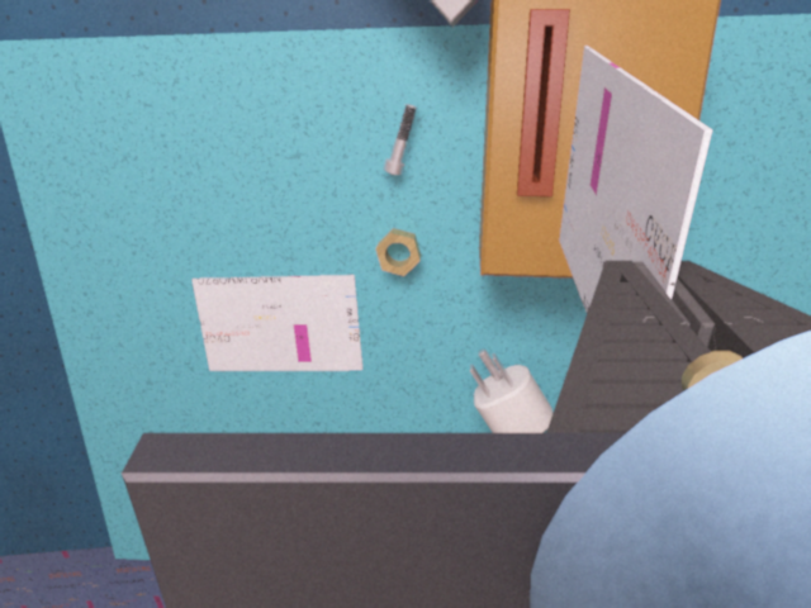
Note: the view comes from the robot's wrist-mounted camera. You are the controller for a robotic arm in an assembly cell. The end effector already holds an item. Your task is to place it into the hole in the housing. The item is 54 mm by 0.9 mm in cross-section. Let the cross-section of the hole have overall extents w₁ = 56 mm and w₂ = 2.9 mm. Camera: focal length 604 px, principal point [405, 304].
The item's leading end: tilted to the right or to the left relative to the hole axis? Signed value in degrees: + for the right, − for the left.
-1
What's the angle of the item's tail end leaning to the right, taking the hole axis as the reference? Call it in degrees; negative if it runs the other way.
1
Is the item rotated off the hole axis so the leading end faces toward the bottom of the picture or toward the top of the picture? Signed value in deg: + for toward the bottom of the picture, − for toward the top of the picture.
-8
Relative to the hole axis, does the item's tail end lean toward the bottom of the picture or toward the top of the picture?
down
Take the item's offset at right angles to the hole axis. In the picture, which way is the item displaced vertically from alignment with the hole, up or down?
Down
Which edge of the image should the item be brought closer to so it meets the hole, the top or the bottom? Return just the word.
top
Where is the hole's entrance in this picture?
[542, 107]
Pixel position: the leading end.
[572, 151]
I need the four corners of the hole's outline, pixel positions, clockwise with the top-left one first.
[545, 25], [553, 25], [539, 182], [532, 182]
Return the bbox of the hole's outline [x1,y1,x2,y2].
[532, 25, 553, 182]
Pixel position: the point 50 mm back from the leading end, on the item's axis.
[613, 218]
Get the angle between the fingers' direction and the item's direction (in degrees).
4°
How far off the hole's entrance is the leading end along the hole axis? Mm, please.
Can't tell exactly from nearly end-on: probably 57 to 82 mm. A look from the side would help.
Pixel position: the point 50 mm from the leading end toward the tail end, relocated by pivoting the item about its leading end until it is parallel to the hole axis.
[612, 184]
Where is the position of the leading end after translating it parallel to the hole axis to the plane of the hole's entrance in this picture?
[544, 127]
